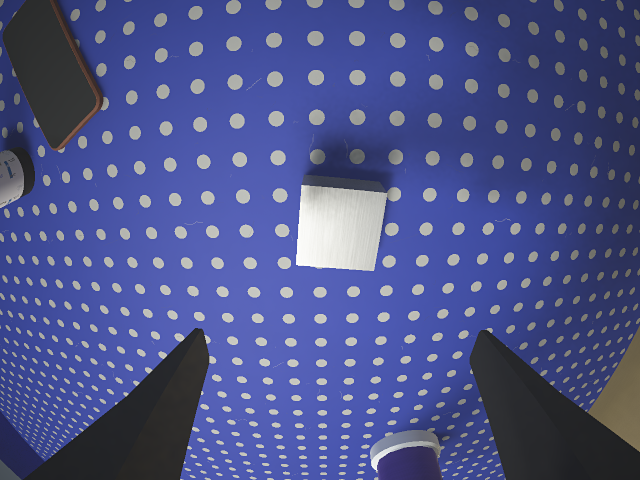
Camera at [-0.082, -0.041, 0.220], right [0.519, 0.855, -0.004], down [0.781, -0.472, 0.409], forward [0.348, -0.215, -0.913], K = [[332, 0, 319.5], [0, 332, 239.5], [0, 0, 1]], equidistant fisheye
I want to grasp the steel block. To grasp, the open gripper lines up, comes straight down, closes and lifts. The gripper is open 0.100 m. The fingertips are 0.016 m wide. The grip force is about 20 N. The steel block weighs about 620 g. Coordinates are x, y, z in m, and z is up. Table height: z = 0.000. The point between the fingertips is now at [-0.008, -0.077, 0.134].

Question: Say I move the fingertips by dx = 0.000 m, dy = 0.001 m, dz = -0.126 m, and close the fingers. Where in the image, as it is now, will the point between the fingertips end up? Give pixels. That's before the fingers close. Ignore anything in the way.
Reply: [334, 220]

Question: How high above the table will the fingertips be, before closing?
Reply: 0.007 m

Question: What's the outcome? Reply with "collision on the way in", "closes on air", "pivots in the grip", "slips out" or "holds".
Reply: holds
